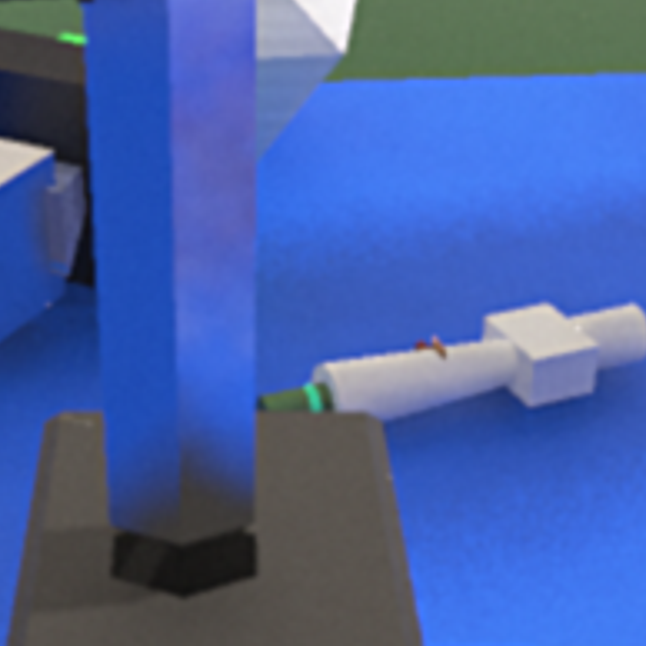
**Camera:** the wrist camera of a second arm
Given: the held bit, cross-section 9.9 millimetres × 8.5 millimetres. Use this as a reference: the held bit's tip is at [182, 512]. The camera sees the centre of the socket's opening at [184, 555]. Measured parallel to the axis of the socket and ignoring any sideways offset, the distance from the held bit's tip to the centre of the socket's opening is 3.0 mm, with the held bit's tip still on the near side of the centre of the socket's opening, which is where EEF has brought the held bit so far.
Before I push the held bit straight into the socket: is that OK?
Yes. It's lined up and straight, so push it straight in.
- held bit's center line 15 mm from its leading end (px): [176, 271]
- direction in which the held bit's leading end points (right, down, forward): [-0.01, 0.81, 0.59]
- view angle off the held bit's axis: 62°
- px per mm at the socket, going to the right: 16.3
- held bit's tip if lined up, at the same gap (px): [183, 512]
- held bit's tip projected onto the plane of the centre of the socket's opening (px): [183, 556]
